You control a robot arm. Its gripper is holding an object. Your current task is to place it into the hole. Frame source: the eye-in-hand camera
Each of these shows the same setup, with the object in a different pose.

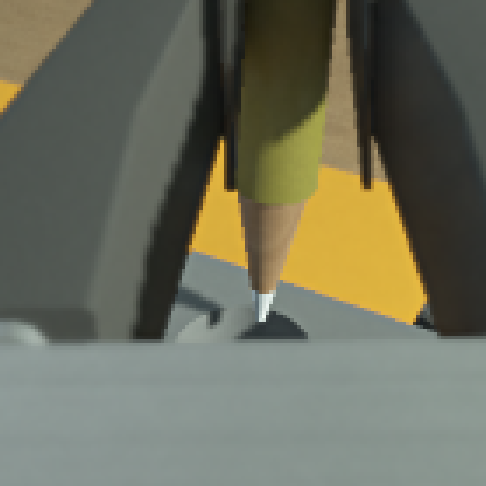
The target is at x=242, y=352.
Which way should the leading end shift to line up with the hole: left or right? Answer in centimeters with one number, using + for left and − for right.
0.24

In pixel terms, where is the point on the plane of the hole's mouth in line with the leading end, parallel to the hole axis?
x=259, y=326

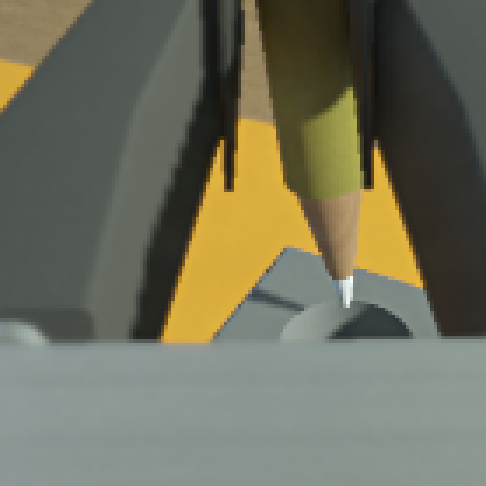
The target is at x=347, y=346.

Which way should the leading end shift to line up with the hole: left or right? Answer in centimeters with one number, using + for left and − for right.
-0.02

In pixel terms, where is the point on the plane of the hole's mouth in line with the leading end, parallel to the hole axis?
x=345, y=323

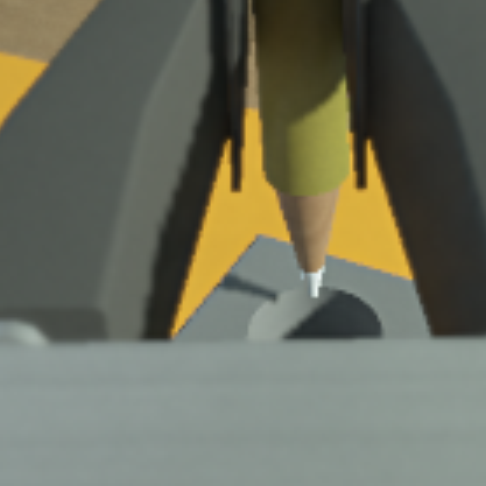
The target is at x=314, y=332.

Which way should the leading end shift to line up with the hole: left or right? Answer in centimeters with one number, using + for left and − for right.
-0.01

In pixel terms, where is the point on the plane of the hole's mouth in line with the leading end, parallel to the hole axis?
x=313, y=308

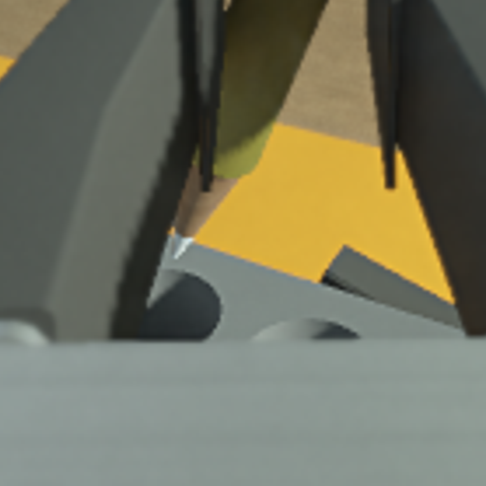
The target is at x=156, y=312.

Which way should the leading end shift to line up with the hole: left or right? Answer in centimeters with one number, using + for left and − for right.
0.31

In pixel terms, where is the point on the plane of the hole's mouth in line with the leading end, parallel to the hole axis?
x=176, y=289

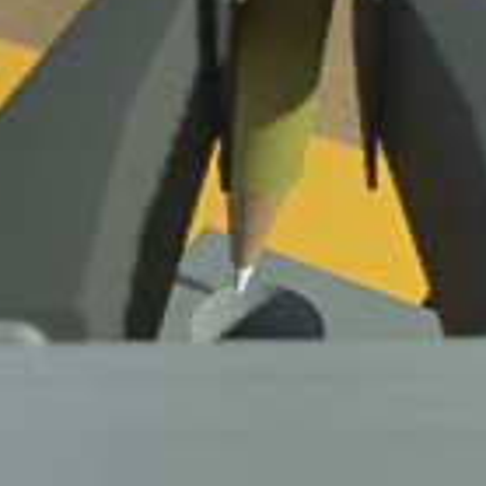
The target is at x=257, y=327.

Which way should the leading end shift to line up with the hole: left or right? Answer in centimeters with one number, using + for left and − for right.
-0.32

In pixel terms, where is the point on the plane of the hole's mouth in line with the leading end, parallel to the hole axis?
x=236, y=301

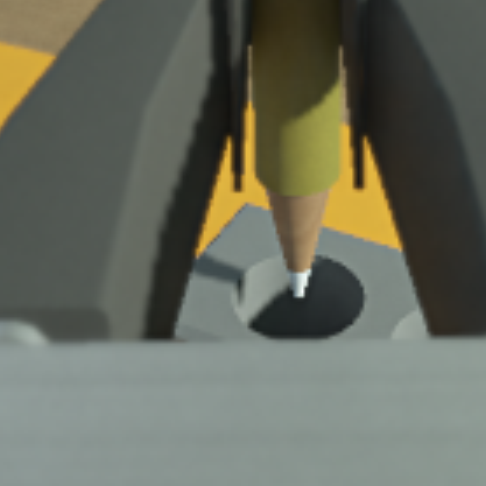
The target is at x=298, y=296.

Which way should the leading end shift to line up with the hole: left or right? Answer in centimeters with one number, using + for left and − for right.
0.00

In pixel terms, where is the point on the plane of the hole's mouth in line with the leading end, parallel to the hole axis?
x=298, y=296

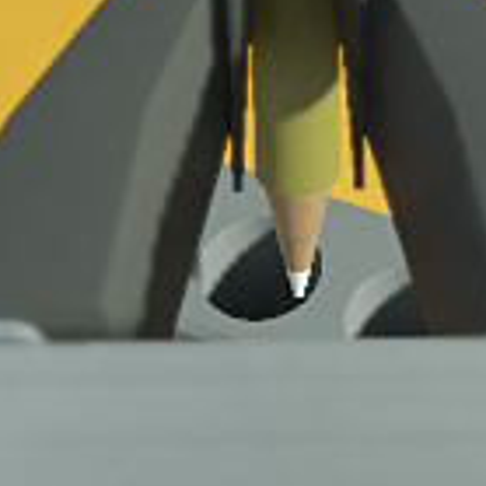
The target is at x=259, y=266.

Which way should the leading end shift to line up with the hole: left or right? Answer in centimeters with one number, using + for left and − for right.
0.51

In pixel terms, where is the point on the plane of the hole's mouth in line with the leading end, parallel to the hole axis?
x=300, y=312

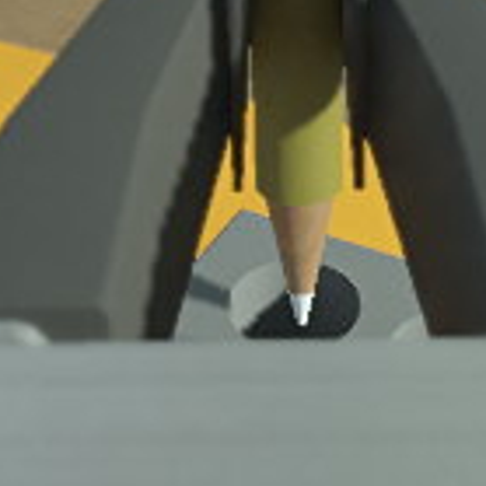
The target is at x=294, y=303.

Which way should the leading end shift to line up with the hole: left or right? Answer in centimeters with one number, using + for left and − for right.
0.10

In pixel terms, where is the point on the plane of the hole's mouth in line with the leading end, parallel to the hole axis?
x=301, y=327
